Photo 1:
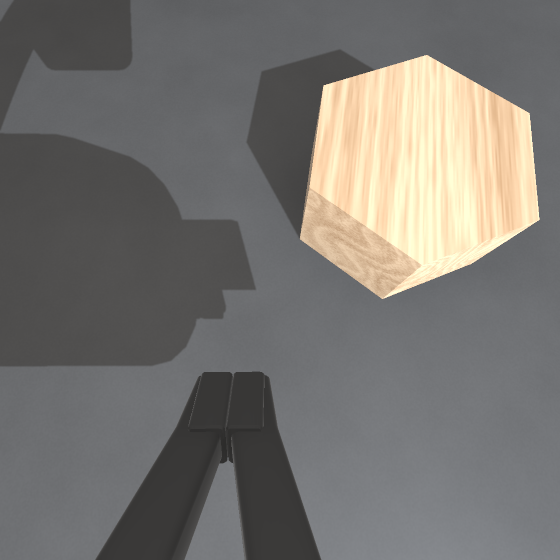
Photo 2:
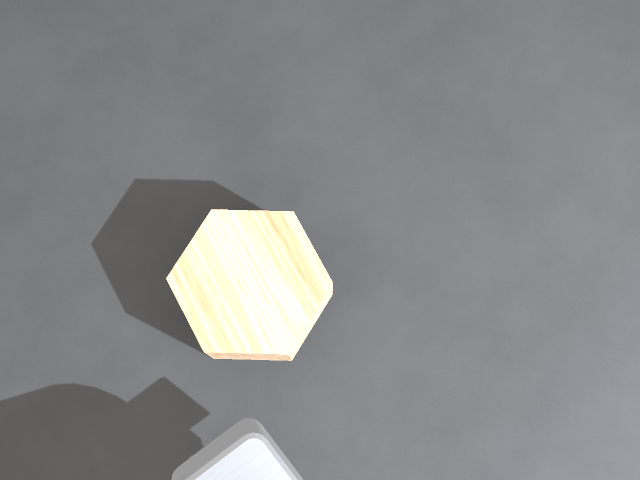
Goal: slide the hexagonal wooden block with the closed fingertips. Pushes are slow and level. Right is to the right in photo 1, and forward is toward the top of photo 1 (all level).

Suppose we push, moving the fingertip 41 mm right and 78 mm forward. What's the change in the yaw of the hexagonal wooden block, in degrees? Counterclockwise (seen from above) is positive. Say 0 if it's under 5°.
-21
